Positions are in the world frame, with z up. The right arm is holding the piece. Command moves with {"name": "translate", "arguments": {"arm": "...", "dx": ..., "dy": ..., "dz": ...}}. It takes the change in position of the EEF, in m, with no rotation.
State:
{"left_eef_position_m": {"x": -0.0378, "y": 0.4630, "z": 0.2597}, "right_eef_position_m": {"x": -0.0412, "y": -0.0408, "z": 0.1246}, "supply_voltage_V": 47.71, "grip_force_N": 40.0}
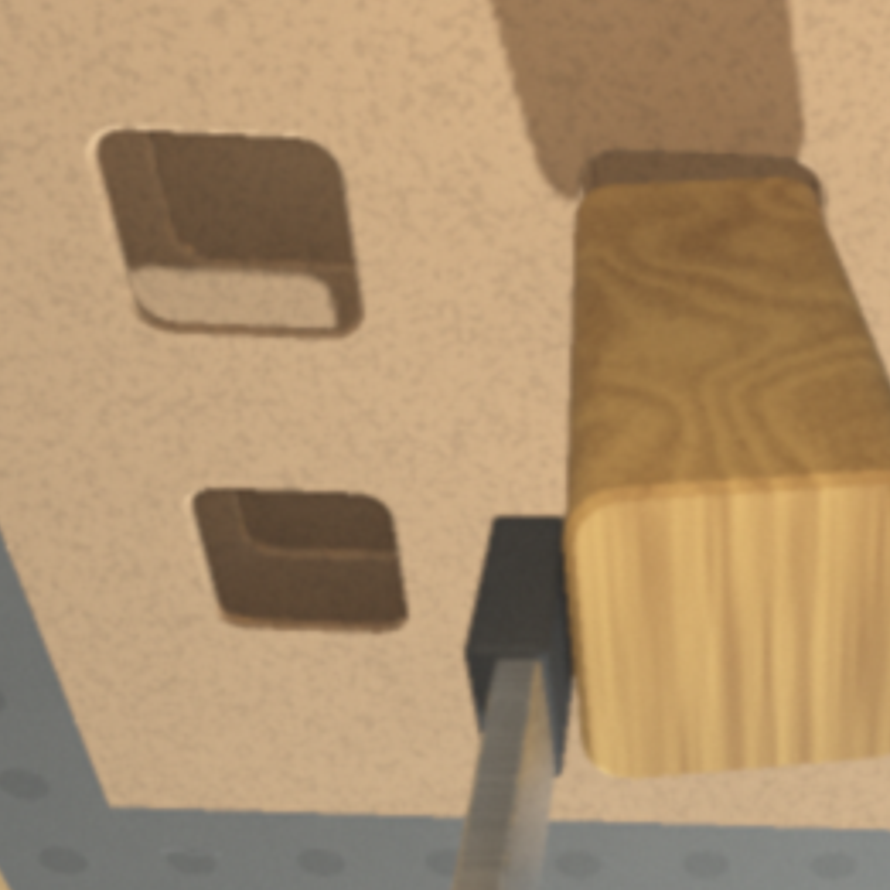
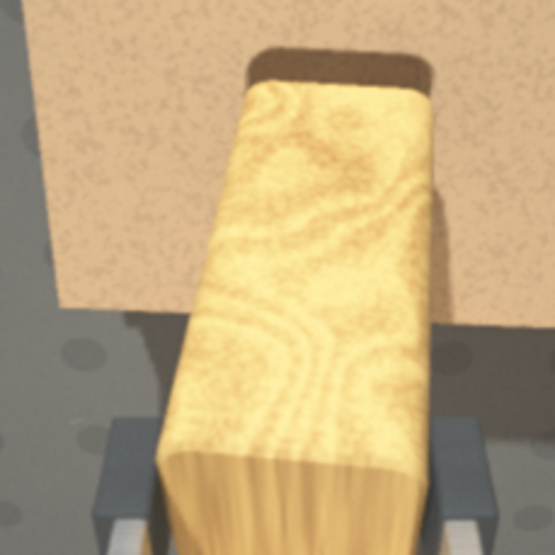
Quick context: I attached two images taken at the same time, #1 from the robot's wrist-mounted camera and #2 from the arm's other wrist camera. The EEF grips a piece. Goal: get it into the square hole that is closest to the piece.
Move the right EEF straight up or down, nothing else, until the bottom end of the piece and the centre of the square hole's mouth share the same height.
{"name": "translate", "arguments": {"arm": "right", "dx": 0.0000, "dy": 0.0000, "dz": -0.0092}}
